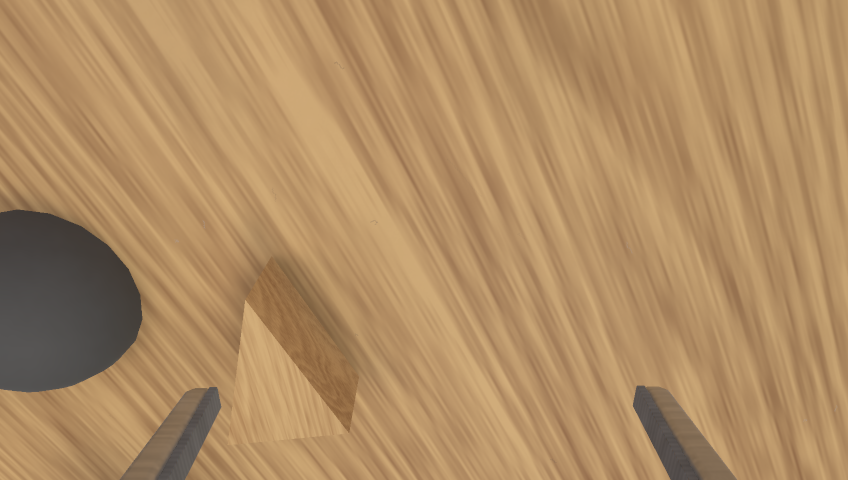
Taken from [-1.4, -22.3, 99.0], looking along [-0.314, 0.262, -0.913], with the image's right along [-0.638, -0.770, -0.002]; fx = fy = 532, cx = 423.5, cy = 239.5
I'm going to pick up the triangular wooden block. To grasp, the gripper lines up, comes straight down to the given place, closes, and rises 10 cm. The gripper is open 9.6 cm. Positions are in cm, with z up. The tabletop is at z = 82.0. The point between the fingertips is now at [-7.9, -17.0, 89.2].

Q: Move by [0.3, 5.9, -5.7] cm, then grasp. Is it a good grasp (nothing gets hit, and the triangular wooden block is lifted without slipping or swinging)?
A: Yes
